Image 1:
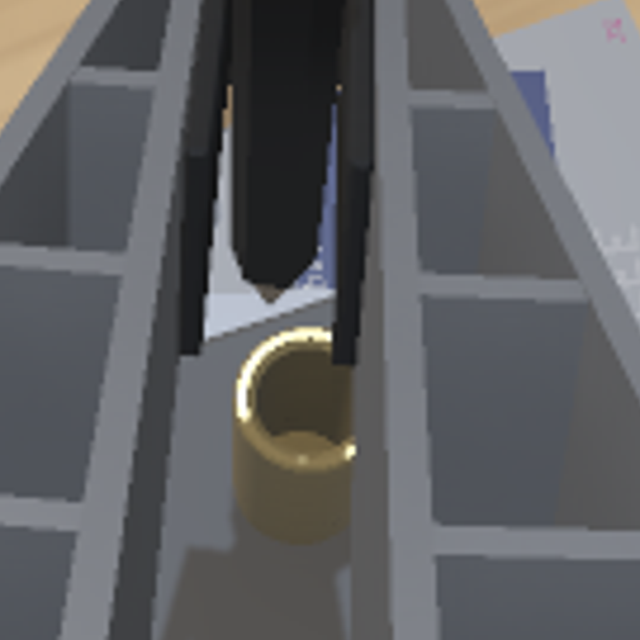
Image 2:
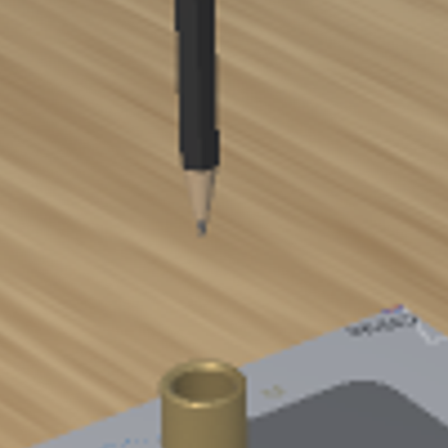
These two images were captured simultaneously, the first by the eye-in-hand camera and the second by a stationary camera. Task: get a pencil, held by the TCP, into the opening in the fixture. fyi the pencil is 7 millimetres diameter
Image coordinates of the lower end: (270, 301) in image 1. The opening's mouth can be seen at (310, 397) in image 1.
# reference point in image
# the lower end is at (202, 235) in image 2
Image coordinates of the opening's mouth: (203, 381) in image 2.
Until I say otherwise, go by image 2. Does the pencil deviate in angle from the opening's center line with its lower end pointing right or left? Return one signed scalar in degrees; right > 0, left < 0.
0
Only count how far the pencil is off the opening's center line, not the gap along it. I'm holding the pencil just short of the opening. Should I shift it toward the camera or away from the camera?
I should shift it away from the camera.
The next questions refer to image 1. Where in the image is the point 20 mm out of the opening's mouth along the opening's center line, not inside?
(318, 341)
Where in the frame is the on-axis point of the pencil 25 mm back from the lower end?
(276, 201)
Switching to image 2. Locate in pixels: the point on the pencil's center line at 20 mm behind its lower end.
(198, 126)
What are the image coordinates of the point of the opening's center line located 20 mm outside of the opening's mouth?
(199, 279)
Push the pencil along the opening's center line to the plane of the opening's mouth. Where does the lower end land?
(207, 395)
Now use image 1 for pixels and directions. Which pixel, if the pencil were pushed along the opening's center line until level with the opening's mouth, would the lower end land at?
(264, 394)
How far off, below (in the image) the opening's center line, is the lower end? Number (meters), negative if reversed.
-0.0002
